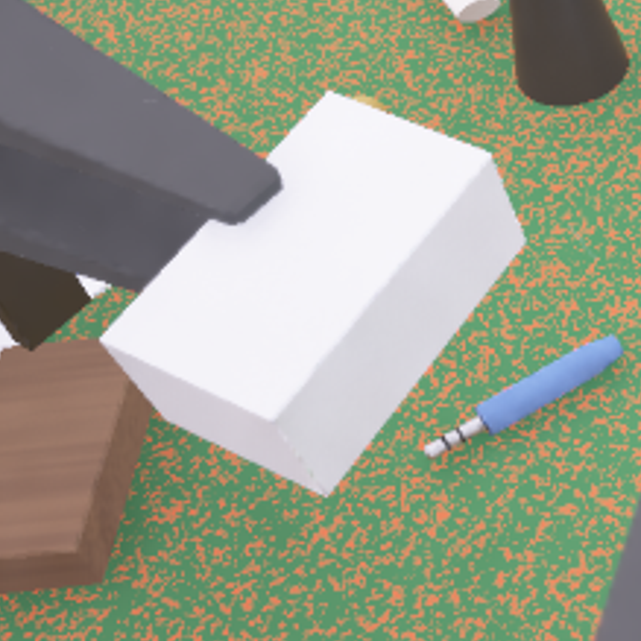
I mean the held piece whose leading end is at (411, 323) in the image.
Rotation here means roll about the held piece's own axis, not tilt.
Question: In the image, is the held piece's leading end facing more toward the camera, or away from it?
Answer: Toward
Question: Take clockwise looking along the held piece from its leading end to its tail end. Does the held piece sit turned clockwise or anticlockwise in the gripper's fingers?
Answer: Anticlockwise
